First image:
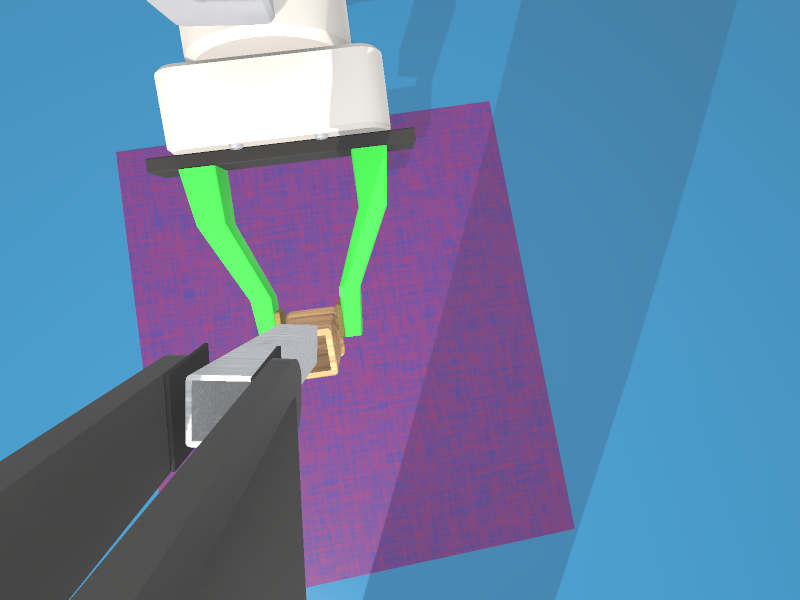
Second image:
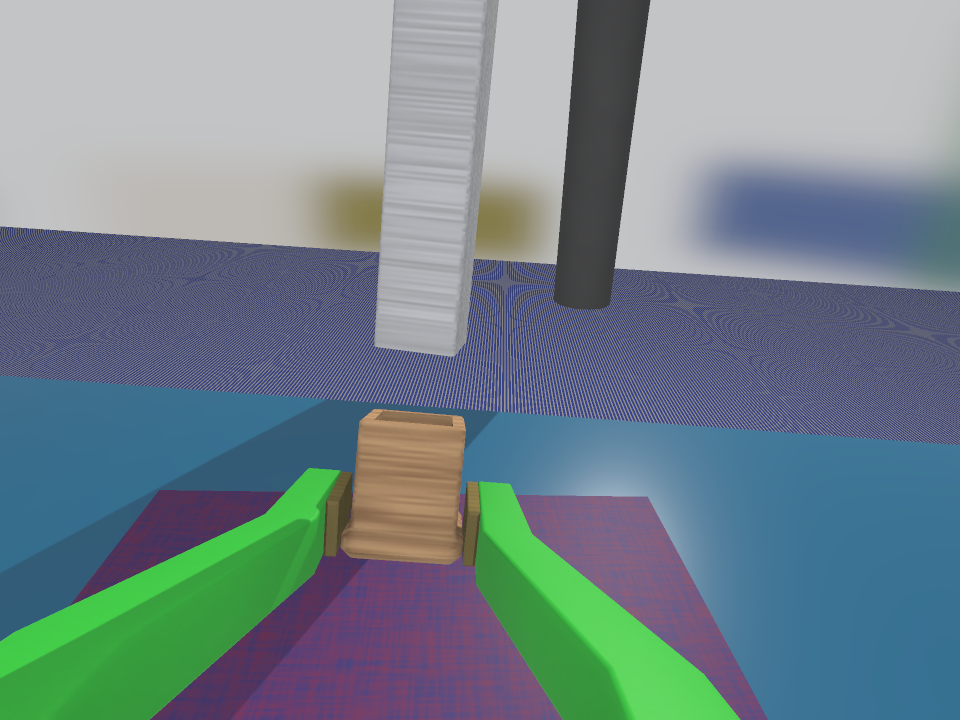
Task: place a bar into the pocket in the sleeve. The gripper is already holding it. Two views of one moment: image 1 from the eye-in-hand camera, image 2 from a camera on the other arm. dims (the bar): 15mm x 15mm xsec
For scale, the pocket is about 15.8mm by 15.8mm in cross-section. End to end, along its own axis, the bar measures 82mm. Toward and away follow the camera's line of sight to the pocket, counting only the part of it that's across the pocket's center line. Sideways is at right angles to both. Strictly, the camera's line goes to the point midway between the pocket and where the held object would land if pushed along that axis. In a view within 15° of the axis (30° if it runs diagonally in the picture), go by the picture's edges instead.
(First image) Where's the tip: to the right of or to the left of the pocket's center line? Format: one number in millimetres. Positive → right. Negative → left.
-5.8

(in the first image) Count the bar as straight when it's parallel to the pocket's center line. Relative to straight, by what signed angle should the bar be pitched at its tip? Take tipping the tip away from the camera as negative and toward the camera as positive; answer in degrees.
+11.1°

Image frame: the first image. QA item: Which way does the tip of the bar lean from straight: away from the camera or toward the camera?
The tip leans 11.1° away from the camera.

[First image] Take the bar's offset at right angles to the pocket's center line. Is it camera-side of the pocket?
Yes.

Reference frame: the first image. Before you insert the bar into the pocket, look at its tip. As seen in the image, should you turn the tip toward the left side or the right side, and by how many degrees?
The left side, 5.7 degrees

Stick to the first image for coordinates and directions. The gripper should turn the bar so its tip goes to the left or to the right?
So the tip goes to the left.

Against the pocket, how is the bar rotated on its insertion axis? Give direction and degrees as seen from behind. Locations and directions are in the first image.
Clockwise 9.3°

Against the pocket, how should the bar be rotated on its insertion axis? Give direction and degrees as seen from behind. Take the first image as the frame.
Anticlockwise 9.3°
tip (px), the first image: (297, 344)
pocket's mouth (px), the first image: (309, 355)
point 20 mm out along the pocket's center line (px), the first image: (302, 376)
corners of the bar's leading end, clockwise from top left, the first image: (276, 323), (317, 324), (316, 364), (276, 363)
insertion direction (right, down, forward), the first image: [-0.07, -0.27, 0.96]
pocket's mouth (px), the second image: (415, 418)
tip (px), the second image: (422, 343)
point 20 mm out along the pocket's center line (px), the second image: (424, 324)
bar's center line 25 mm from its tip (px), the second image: (432, 209)
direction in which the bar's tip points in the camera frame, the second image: [-0.10, 0.97, 0.24]
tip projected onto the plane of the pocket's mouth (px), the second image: (415, 425)
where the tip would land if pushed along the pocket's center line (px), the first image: (302, 329)
